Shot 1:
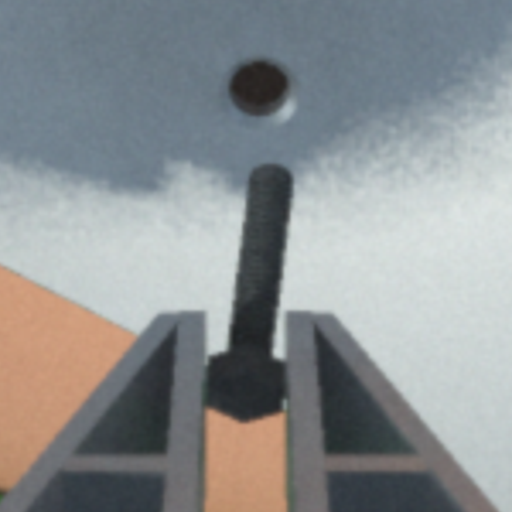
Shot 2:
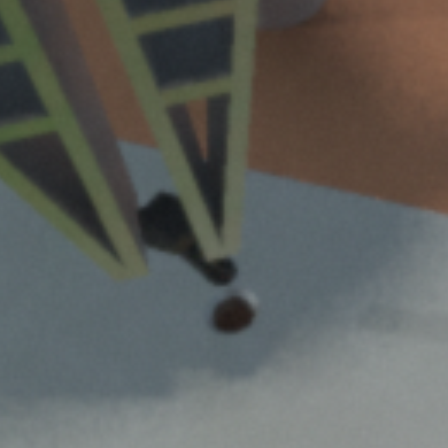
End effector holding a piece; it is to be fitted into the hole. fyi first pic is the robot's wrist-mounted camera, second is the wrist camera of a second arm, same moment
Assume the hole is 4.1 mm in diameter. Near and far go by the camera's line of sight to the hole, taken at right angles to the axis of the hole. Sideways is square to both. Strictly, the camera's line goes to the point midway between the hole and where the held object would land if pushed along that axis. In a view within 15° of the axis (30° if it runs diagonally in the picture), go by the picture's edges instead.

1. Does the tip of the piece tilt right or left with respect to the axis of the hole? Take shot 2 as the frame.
right

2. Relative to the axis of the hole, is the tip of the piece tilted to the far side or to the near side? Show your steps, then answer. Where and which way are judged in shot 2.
Tip at (221, 271)
10 mm back along its center line: (193, 245)
If it were straight, that would be at (197, 211)
The difference has a component of 26.9 px to the near side
At about 9.17 px/mm, that's 26.9 / 9.17 = 2.9 mm
Its rear end leans asin(2.9 / 10) = 17° that way, so its tip points to the far side
Final answer: far side

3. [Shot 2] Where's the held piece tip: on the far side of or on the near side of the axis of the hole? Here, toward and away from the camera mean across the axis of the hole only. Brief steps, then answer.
Shot 2: tip at (221, 271), hole at (231, 311)
Shot 1: tip at (271, 178), hole at (259, 93)
Let g be the gap along the axis, d the offset away from shot 2's camera, and s the offset to the right in shot 2
s ≈ 0.5 mm
In shot 2 it looks 3.7 mm out along the axis: 0.56 g + 0.83 d = 3.7
In shot 1 it looks 5.4 mm out along the axis: 0.43 g - 0.89 d - 0.13 s = 5.4
Solving: g = 9.2 mm, d = -1.7 mm
Final answer: near side

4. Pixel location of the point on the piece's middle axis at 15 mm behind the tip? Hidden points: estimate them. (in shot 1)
(249, 354)

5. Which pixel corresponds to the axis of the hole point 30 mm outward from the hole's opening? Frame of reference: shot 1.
(262, 321)

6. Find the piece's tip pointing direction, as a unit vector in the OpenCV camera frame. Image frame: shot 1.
[0.10, -0.79, 0.61]

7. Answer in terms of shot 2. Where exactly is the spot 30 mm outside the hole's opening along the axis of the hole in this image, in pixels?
(156, 125)

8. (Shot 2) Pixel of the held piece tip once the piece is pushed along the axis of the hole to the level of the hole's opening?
(242, 323)

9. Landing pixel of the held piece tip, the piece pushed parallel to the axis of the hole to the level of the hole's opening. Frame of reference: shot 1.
(270, 115)
